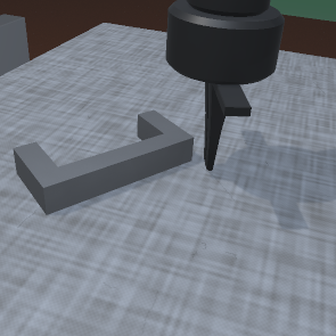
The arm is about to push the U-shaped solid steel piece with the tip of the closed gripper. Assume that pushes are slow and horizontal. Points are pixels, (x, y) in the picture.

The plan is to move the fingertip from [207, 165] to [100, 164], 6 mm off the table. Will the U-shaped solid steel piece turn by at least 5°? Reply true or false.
true
